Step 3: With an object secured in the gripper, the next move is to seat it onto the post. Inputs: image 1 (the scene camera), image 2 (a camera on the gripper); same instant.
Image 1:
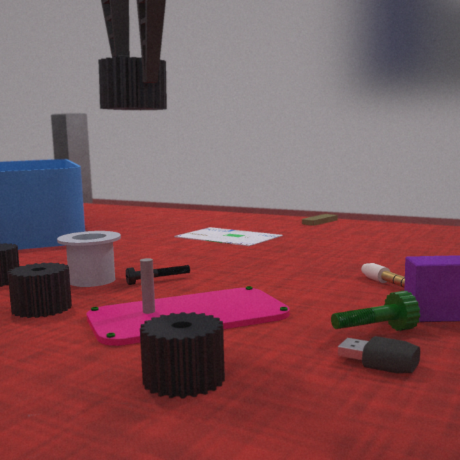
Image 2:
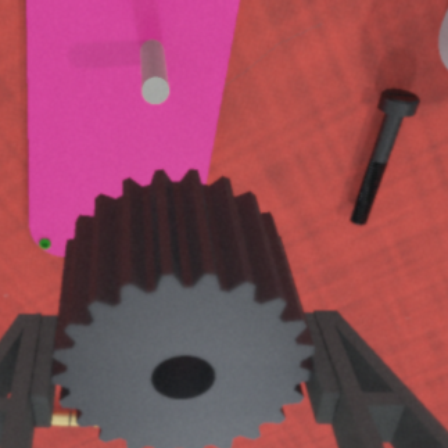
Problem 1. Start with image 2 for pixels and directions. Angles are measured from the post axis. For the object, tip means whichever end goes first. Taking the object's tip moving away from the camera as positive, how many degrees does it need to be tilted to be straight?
2°
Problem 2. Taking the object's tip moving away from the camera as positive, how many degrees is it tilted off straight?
-2°
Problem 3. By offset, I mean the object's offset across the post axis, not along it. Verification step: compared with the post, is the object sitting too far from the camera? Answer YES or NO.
NO
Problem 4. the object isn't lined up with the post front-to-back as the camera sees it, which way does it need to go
back, away from the camera
